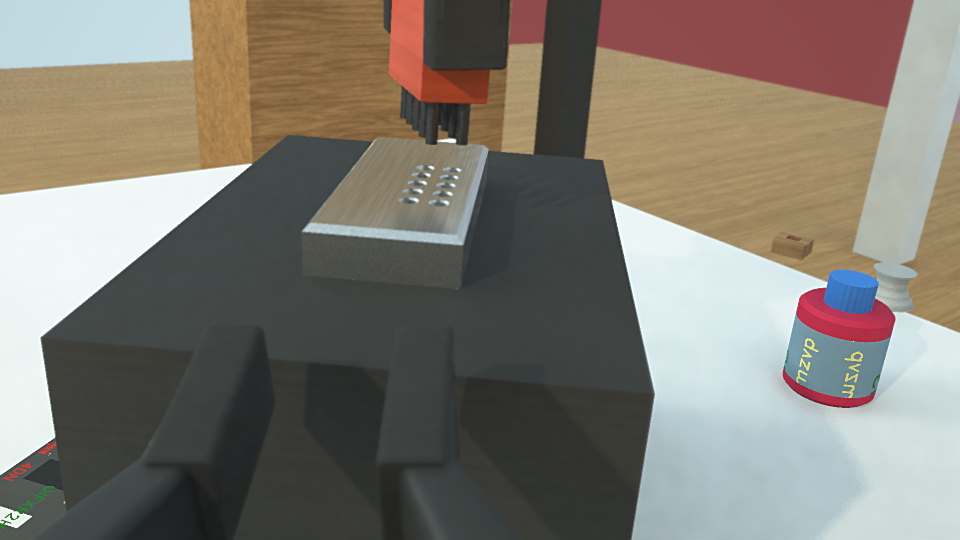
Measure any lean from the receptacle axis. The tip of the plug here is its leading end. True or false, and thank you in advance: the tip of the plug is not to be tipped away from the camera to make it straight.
False

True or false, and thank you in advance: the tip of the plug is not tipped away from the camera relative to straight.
True

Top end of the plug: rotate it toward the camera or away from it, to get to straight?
Toward
